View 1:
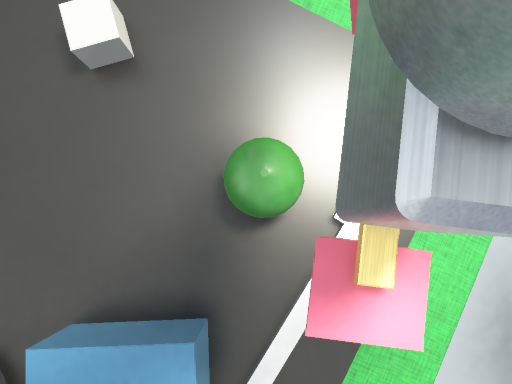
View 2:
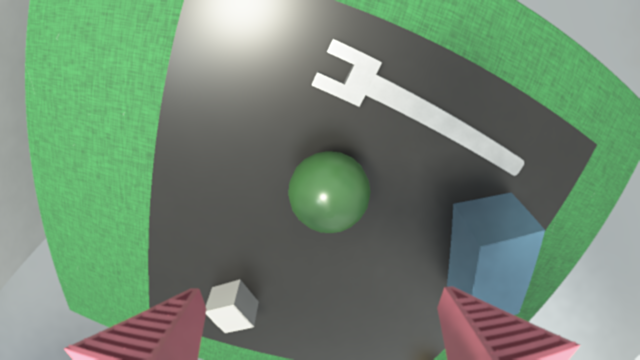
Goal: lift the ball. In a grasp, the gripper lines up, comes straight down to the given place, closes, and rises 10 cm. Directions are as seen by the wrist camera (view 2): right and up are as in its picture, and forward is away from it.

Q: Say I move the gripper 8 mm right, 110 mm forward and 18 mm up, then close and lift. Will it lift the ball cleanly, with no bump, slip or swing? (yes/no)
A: no

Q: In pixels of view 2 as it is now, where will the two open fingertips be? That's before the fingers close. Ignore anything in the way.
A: (268, 219) and (396, 218)
